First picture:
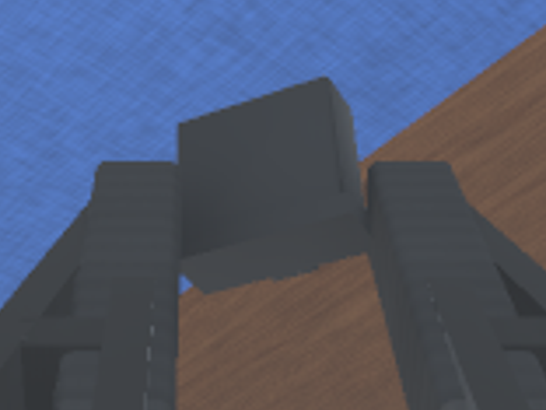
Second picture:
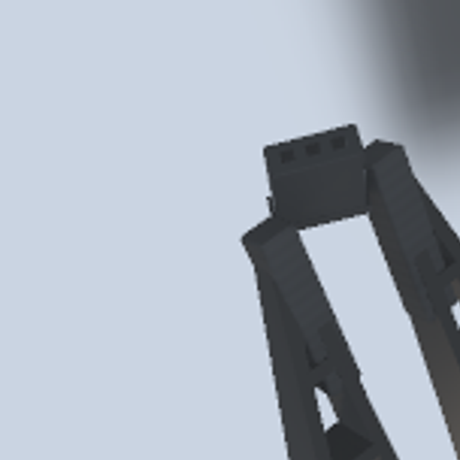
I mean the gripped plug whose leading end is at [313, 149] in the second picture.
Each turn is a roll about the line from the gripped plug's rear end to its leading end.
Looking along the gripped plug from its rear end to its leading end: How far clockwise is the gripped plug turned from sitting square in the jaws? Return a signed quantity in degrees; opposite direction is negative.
-27

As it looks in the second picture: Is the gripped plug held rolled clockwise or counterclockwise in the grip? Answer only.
clockwise

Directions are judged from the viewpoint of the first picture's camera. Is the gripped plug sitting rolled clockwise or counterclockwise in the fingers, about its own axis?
counterclockwise
